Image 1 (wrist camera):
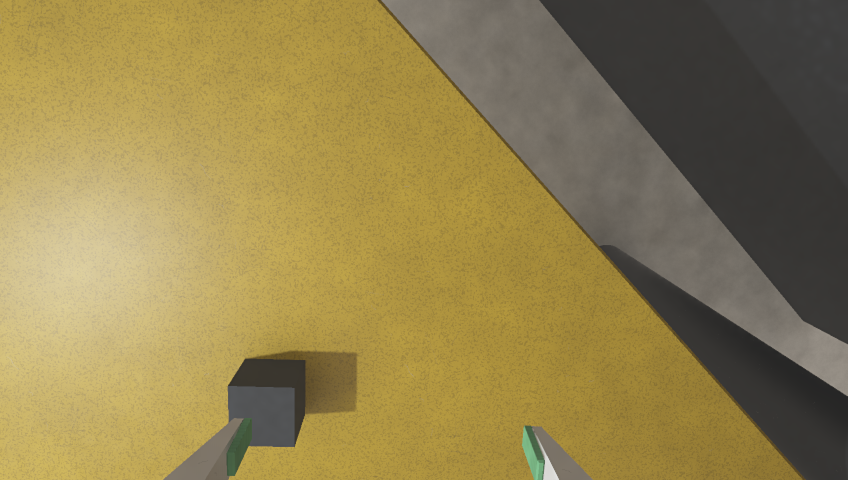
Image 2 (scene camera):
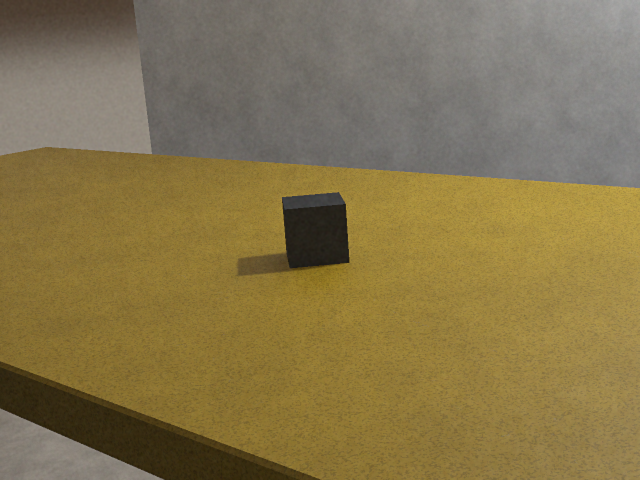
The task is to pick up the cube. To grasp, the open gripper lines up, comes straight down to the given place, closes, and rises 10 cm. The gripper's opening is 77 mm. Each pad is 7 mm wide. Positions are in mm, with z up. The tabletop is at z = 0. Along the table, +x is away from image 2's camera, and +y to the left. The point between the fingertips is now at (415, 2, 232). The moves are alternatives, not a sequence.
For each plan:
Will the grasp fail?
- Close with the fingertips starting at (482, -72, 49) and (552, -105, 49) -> Yes.
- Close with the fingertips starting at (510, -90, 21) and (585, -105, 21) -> Yes.
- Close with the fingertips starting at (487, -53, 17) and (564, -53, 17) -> No.
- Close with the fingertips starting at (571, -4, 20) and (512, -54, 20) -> Yes.
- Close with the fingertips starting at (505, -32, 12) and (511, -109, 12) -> No.
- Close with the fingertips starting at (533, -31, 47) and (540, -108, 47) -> Yes.
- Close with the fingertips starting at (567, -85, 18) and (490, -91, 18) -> No.
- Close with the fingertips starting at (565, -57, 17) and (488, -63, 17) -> No.
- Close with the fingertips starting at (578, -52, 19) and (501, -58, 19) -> No.
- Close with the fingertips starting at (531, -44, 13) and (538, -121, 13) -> No.
